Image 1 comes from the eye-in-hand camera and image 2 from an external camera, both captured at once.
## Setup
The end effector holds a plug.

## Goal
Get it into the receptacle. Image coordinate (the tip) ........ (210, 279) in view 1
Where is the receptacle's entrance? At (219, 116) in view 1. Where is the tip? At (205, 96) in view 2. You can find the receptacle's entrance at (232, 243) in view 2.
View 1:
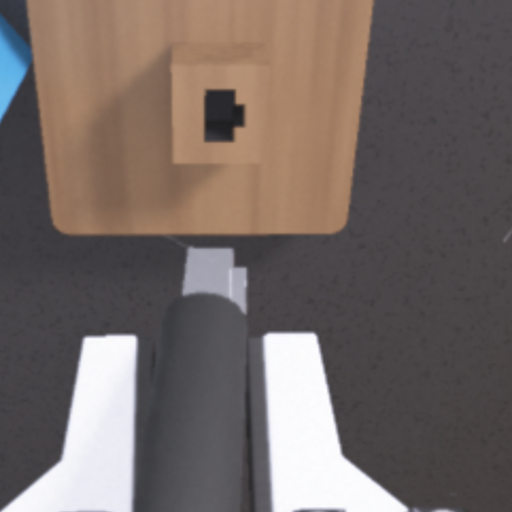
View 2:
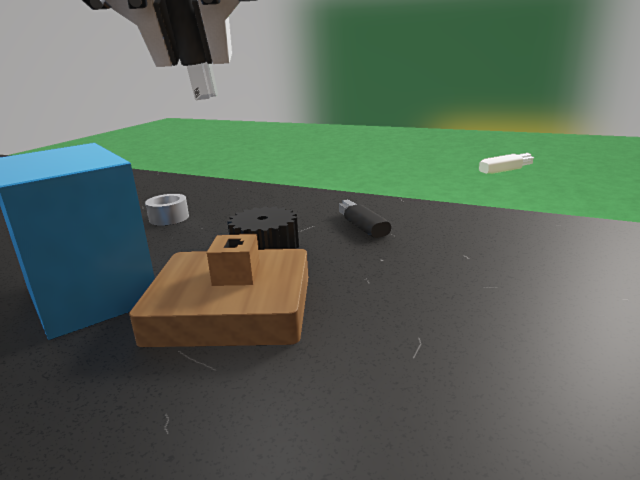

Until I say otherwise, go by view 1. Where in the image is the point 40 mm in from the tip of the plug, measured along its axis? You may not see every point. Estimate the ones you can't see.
(192, 470)
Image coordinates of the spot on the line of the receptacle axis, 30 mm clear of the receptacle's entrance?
(224, 167)
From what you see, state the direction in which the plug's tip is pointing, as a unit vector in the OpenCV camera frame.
[0.06, -0.69, 0.72]
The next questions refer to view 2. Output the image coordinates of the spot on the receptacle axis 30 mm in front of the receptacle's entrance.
(225, 187)
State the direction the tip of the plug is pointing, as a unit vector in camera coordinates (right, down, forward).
[0.13, 0.87, 0.48]
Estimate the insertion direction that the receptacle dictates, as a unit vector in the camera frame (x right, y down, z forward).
[0.05, 0.92, 0.40]
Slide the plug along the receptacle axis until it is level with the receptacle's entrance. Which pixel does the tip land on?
(225, 243)
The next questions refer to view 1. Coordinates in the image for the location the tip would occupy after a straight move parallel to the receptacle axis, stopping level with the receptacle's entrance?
(204, 119)
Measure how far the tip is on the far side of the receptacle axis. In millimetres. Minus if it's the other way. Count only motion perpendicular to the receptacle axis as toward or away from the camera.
0.7
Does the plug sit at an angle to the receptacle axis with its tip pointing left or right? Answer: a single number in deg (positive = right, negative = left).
5
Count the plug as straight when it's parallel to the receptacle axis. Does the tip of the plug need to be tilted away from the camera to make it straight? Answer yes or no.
yes
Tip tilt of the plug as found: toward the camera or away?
As found, the tip is tilted 5° toward the camera.
